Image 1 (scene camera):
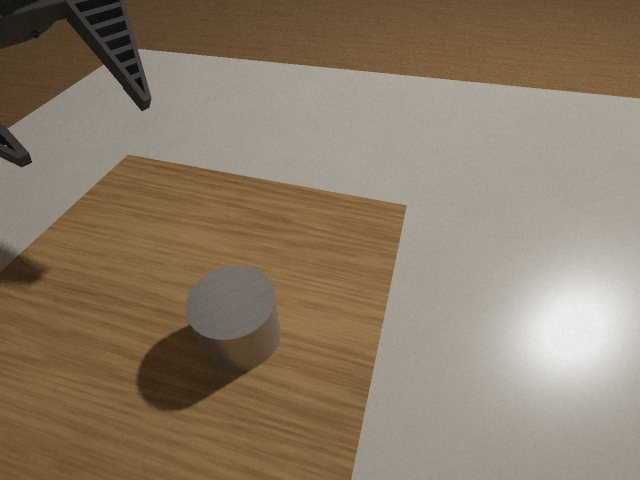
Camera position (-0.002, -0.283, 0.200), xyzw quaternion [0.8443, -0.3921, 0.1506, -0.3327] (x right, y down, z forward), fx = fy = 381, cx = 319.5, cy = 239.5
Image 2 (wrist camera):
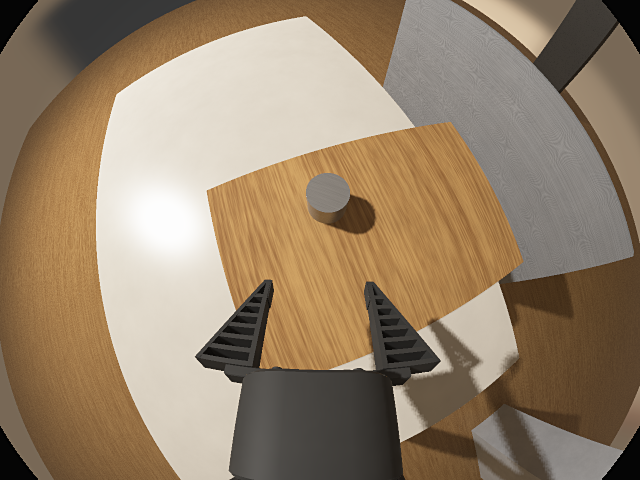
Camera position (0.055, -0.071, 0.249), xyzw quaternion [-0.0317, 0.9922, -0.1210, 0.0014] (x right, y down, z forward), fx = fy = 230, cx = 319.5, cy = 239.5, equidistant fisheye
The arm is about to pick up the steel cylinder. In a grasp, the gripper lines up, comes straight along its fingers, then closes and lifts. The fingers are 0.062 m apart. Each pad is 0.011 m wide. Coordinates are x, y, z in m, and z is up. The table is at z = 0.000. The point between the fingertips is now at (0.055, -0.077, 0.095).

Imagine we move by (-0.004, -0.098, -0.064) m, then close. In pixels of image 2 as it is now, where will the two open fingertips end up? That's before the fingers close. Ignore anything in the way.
(299, 193) and (358, 195)

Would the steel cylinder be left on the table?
No

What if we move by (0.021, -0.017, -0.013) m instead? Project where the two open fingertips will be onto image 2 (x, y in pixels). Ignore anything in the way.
(251, 260) and (334, 263)

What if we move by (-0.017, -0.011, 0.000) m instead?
(298, 271) and (388, 271)

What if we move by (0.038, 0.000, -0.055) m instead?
(245, 284) and (311, 286)

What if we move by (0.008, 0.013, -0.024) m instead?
(268, 302) and (348, 304)

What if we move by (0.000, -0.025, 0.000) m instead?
(276, 249) and (365, 250)

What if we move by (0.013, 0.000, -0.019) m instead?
(261, 284) and (342, 286)

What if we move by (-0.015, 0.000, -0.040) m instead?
(300, 288) and (372, 289)

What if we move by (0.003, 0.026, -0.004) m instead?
(267, 321) and (357, 323)
